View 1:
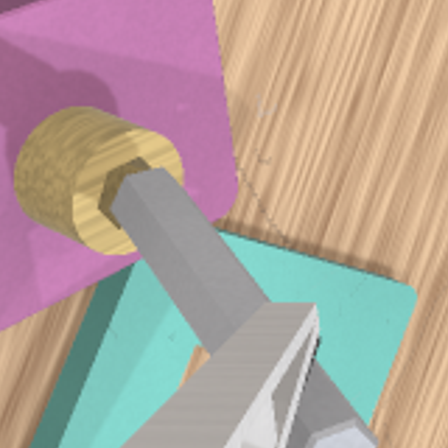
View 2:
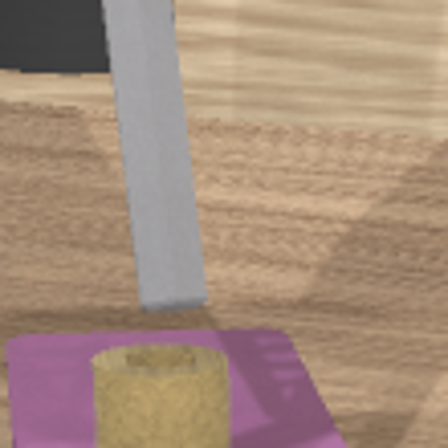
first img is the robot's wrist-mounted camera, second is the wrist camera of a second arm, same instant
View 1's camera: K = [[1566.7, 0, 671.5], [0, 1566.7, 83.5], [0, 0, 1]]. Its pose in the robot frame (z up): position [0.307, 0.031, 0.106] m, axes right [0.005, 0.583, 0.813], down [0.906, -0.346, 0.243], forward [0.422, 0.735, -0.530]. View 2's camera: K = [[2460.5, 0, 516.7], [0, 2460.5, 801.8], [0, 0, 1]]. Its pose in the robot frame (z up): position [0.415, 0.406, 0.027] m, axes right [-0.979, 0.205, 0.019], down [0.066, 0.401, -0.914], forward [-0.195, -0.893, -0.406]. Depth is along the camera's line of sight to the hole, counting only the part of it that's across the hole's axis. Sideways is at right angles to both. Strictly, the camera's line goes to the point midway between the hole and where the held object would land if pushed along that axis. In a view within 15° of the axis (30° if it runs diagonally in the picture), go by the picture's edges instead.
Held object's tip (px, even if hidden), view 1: (146, 197)
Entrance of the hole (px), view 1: (129, 192)
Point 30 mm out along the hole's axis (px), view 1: (303, 270)
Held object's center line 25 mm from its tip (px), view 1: (225, 305)
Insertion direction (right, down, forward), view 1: [-0.81, -0.24, 0.53]
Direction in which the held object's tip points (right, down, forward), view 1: [-0.57, -0.40, 0.72]
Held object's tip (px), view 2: (174, 307)
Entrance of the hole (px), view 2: (160, 359)
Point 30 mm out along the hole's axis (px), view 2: (149, 88)
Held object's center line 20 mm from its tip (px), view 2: (152, 130)
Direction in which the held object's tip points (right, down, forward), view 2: [0.11, 0.99, 0.10]
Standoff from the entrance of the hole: 6 mm
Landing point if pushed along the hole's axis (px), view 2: (176, 355)
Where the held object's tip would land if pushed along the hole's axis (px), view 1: (116, 183)
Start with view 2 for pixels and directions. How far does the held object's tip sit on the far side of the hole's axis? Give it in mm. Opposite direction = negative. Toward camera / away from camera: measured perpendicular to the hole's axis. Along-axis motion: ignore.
2
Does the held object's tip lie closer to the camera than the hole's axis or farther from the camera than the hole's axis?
Farther
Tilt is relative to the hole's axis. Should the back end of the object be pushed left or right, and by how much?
Right, 4.9°
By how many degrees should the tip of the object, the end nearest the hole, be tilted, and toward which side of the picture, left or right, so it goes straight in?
4.9° to the left
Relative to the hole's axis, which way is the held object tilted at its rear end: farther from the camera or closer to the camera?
Farther
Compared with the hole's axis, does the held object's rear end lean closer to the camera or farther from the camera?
Farther
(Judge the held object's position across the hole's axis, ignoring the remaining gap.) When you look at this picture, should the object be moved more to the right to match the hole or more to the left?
left
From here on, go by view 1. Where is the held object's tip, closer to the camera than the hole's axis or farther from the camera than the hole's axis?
Closer
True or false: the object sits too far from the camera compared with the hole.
False
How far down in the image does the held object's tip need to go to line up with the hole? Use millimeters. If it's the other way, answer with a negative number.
0
